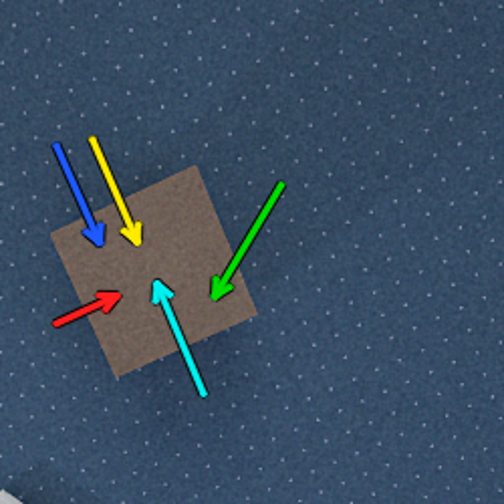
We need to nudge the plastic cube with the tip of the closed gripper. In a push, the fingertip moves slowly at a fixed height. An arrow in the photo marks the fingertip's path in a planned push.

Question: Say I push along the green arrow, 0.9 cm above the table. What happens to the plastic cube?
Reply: It slides, and turns clockwise by about 45° (seen from above).
